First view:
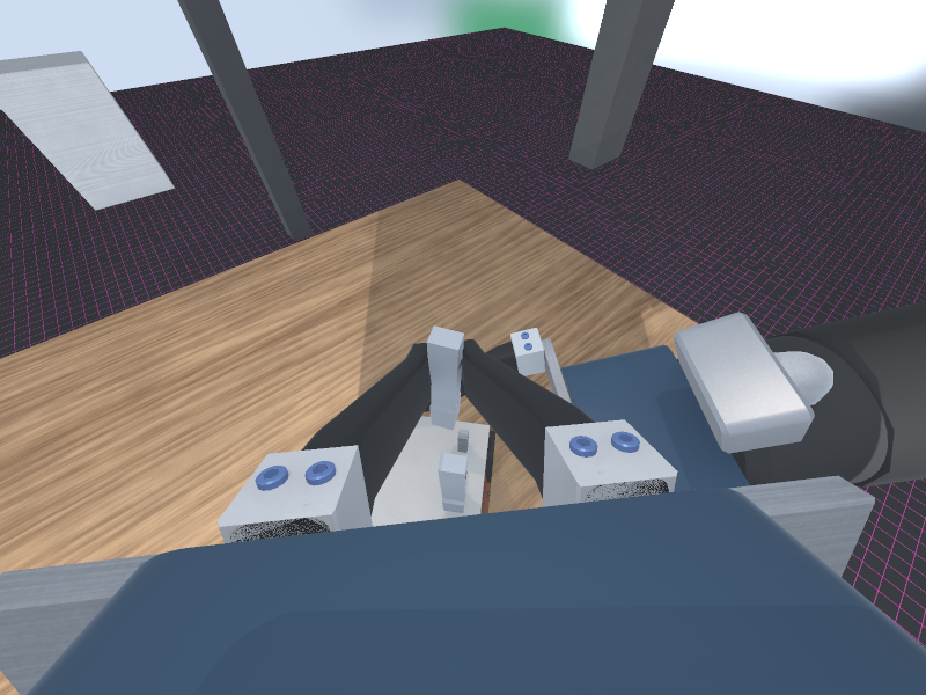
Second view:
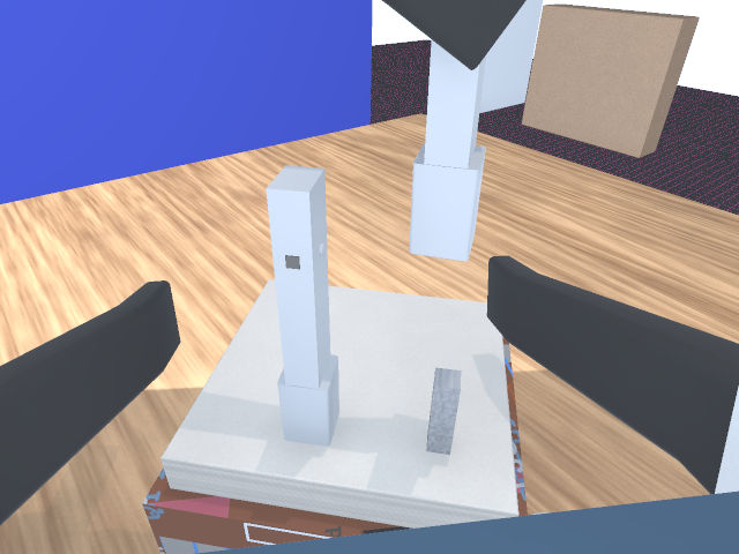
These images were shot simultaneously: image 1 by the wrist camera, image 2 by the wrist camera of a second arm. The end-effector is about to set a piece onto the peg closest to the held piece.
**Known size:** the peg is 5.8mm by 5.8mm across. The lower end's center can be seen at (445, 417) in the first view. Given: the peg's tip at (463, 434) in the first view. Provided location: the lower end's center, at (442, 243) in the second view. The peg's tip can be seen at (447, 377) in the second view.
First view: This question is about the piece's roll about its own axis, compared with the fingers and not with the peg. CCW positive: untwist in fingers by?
+21°

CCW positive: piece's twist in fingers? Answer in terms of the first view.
-21°

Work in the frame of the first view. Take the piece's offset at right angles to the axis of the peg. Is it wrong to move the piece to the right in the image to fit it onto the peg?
No

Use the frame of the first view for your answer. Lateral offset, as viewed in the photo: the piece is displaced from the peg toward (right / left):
Left

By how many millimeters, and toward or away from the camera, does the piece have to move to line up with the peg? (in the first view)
2.6 mm away from the camera.

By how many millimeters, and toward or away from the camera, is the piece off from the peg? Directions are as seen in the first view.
2.6 mm toward the camera.

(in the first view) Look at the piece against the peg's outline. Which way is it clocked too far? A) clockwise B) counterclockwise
A

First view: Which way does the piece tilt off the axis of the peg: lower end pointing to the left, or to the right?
Left

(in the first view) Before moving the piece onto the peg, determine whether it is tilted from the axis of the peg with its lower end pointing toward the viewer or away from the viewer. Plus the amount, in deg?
Away, 1°

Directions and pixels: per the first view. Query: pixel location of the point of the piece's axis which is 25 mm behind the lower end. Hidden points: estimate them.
(445, 394)

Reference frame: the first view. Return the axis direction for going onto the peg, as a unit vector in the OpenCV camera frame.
[-0.02, 0.61, 0.79]

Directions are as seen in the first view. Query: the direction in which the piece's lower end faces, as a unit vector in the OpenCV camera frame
[-0.06, 0.59, 0.81]

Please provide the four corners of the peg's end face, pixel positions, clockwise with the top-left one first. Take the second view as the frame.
(435, 367), (461, 370), (460, 388), (434, 385)

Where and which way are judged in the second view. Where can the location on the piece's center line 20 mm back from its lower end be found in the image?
(450, 151)

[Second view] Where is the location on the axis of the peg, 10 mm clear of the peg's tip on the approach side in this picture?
(452, 343)

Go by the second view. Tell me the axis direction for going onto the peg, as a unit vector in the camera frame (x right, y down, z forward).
[-0.02, 0.84, 0.54]

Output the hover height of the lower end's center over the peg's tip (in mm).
29.4 mm

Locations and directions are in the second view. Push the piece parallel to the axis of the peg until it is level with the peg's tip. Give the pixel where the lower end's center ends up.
(430, 350)

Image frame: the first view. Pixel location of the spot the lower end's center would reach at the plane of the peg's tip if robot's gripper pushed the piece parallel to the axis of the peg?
(447, 438)
